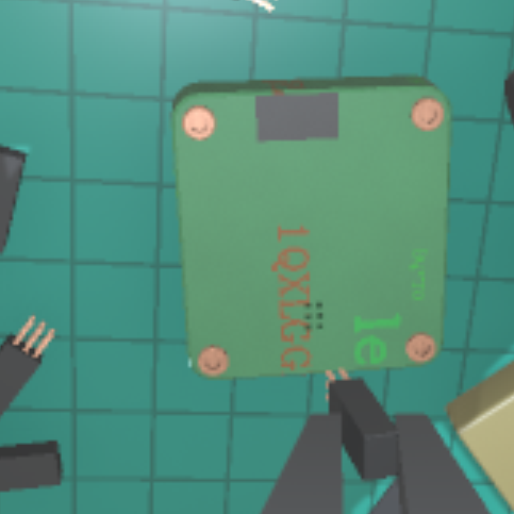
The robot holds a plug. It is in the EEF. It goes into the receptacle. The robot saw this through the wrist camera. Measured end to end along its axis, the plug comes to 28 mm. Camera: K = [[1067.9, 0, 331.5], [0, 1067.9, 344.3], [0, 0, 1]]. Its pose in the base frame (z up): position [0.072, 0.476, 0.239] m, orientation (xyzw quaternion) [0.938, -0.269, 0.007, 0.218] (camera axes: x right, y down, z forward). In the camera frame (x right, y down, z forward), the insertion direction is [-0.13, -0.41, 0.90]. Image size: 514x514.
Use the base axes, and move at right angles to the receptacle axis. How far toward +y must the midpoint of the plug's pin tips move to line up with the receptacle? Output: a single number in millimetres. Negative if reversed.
-0.5
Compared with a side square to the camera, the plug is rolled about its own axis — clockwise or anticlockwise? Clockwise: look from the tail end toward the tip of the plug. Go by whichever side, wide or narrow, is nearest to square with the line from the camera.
clockwise
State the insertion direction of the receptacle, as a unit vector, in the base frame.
[0.00, 0.00, -1.00]
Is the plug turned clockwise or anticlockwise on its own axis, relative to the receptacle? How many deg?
Hard to tell from this view: somewhere between 16° clockwise and 14° anticlockwise. A closer look or another angle would help.
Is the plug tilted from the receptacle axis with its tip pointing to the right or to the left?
left
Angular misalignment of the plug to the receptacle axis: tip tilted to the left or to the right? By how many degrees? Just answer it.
left, 8°
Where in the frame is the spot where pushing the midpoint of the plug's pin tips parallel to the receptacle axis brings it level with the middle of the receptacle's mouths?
x=313, y=314
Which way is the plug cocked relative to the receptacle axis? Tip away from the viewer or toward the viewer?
toward
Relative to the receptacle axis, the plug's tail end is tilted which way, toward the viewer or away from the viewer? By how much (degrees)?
away, 3°
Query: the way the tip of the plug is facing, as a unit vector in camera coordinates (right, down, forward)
[-0.27, -0.41, 0.87]
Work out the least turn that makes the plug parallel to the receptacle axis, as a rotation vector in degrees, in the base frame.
[-5, -7, 0]
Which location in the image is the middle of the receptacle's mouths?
x=314, y=316
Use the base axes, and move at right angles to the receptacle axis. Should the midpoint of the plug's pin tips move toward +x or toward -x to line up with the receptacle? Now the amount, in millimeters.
-x, 0.2 mm
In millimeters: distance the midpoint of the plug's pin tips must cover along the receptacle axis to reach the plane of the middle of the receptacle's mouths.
34.1 mm
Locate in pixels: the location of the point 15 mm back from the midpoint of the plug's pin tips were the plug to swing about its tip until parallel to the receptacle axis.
x=345, y=420
